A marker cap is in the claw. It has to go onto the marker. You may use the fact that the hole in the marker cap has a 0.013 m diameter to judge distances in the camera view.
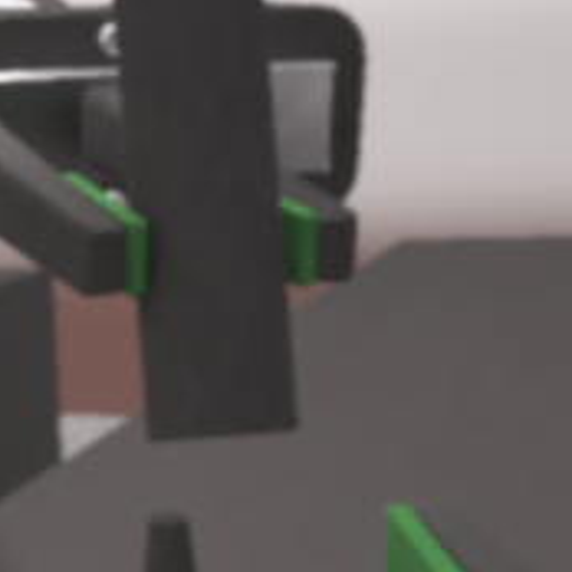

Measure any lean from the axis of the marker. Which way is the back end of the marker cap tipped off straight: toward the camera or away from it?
The back end is tipped away from the camera.
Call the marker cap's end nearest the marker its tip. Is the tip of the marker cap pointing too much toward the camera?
Yes
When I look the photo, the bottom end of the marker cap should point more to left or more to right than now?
left
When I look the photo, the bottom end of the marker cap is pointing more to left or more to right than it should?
right
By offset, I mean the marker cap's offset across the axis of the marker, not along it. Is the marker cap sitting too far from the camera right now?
Yes
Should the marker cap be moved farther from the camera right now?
No
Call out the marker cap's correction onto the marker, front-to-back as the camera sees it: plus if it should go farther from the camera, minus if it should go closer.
-11.7 mm
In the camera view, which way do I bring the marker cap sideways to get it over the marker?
To the left
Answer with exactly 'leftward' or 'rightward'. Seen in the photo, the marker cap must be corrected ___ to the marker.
leftward
